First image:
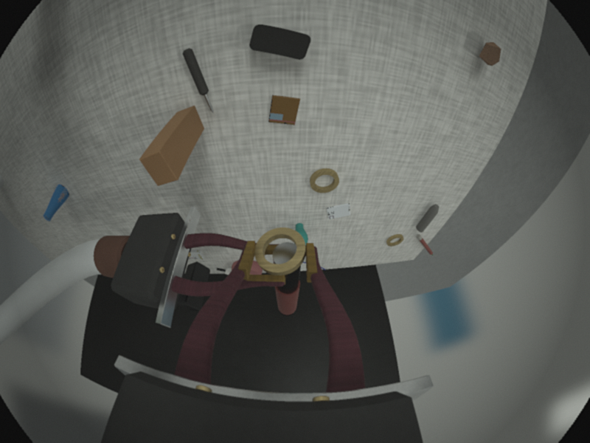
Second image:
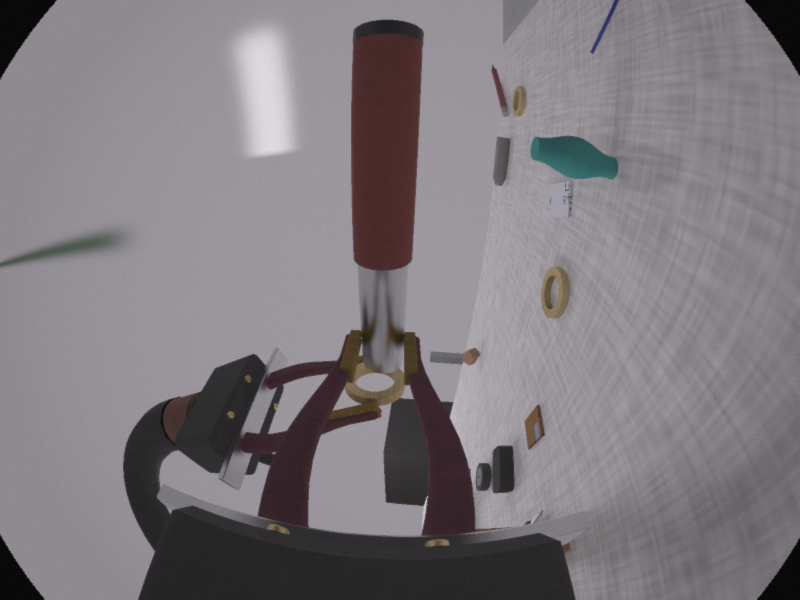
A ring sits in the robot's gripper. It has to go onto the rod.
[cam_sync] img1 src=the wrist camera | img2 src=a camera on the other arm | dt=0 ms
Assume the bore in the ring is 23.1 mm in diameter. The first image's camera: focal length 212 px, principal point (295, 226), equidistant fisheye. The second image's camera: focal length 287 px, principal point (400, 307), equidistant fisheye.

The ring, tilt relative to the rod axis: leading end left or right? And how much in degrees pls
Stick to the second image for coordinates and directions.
Right, 1°
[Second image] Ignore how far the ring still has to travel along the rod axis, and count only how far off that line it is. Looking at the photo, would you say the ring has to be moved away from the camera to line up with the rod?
Yes
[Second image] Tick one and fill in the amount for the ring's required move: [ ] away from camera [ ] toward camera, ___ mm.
Away from camera, 3.9 mm
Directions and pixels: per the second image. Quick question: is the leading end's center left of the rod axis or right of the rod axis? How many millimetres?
Left, 4.8 mm
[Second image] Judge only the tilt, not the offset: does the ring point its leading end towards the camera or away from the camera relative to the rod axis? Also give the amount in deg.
Away, 9°
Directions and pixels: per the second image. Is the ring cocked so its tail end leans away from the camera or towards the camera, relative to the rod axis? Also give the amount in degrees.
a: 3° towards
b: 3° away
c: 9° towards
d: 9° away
c
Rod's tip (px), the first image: (287, 254)
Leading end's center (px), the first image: (280, 252)
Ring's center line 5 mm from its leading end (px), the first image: (279, 248)
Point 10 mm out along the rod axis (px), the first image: (287, 248)
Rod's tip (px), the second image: (383, 358)
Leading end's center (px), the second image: (374, 378)
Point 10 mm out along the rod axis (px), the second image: (383, 371)
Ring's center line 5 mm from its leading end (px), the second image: (375, 384)
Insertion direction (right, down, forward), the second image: [0.03, -0.83, -0.55]
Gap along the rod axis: 11.2 mm
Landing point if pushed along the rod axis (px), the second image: (374, 364)
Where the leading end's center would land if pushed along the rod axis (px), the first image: (281, 259)
